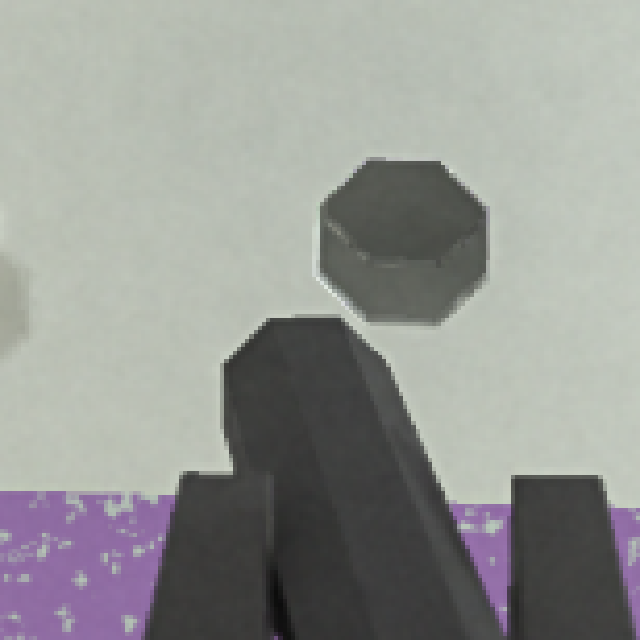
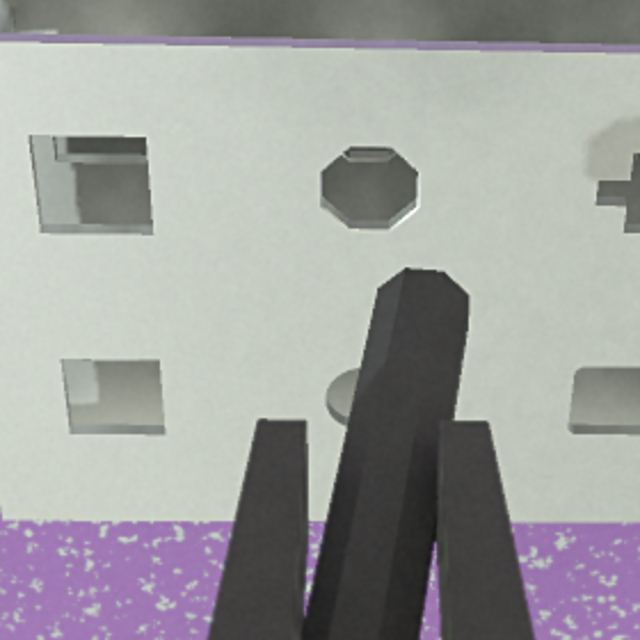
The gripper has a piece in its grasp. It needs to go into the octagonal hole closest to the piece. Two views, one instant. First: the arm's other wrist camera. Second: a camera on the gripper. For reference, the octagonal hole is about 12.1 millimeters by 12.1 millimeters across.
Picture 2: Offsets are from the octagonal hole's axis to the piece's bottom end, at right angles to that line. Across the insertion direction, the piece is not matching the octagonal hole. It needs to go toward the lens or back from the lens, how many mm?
Back from the lens, 2.6 mm.
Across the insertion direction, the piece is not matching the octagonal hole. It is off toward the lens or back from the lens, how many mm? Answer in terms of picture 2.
Toward the lens, 2.6 mm.
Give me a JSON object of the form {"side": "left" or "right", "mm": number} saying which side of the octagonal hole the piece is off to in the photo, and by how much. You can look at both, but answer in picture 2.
{"side": "right", "mm": 5.8}
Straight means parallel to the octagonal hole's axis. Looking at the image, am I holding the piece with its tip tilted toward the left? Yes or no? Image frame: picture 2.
No
